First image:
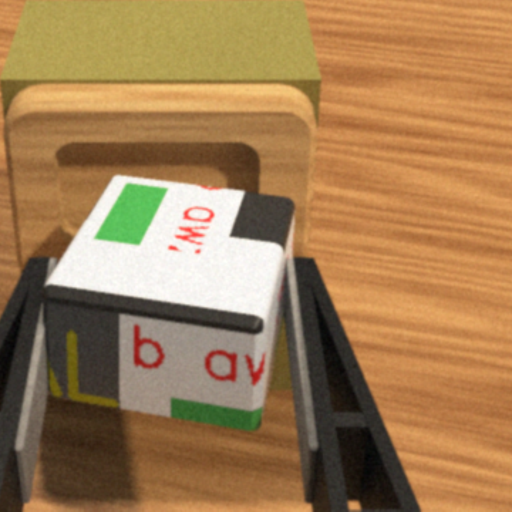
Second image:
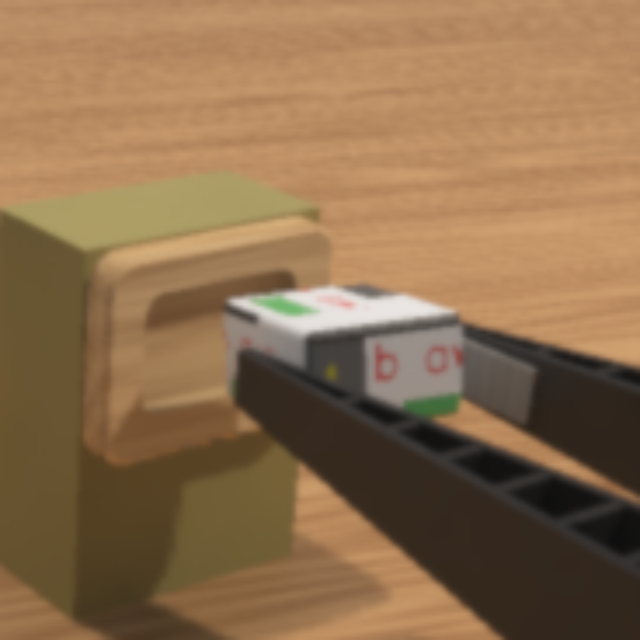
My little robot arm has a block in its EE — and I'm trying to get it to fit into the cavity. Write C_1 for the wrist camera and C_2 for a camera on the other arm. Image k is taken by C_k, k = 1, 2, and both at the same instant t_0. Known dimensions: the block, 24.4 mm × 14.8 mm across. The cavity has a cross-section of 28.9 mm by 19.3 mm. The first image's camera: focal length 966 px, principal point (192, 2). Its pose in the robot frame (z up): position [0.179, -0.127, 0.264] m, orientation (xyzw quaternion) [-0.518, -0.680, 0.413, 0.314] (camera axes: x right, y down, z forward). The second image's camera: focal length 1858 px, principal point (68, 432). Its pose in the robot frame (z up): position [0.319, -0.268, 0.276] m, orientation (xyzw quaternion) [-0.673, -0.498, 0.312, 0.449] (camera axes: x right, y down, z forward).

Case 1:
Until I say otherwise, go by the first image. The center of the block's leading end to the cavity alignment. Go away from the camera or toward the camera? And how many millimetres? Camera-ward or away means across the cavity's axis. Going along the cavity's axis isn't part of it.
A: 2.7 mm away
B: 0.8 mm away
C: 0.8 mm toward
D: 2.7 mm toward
A

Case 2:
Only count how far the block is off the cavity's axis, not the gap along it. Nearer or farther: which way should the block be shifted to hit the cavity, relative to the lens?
Farther

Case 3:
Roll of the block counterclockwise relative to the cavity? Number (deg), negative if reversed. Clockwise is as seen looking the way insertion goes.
0

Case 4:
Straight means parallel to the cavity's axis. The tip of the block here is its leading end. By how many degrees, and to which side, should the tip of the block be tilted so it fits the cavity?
13° to the left

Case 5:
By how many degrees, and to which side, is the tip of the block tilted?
13° to the right

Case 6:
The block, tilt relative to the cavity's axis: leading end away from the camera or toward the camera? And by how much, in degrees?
9° away

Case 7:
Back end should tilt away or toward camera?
away

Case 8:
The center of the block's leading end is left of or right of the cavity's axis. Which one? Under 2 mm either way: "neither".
right
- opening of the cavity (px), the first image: (157, 197)
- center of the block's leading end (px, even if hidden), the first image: (201, 232)
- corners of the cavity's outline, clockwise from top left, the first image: (51, 141), (261, 141), (256, 249), (60, 249)
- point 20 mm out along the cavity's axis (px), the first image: (152, 300)
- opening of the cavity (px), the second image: (220, 340)
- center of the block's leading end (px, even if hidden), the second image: (296, 339)
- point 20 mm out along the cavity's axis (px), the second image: (305, 383)
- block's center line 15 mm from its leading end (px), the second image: (345, 358)
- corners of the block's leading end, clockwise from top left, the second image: (227, 305), (362, 288), (363, 371), (229, 390)
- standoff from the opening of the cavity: 10.4 mm
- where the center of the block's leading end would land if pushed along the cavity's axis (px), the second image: (253, 318)
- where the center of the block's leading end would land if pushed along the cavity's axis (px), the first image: (200, 183)

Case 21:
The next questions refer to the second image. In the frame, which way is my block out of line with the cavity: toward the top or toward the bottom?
top

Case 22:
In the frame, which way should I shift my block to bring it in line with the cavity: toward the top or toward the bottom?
bottom
